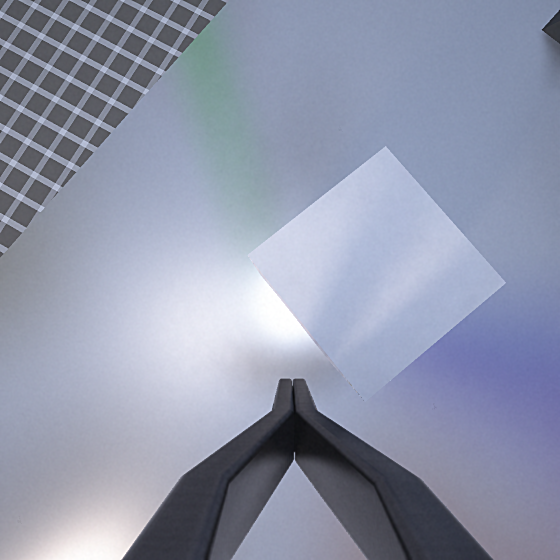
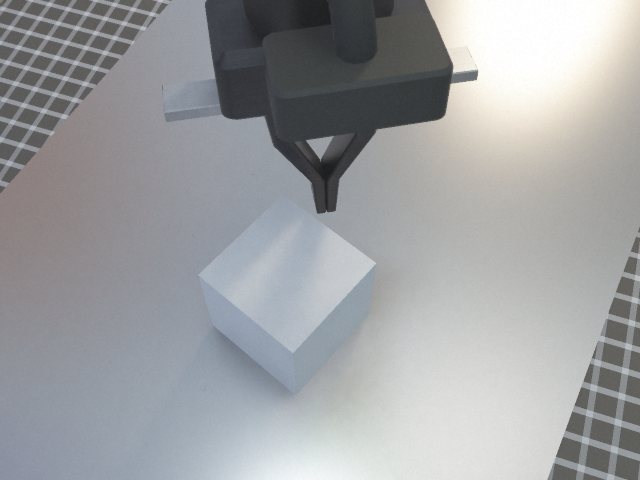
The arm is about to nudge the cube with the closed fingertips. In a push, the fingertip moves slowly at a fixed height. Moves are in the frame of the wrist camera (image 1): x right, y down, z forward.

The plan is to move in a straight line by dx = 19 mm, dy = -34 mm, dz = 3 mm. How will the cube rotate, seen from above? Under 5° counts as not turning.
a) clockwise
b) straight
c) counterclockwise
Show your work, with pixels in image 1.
The push goes from (292, 400) to (341, 306).
In image 1, it goes mostly up.
The center of mass is at (353, 278). Projected to the push's height, it's at (358, 275).
The push's line passes through the center of mass.
Pushing up, through the center of mass, slides it with almost no turn.
Answer: b
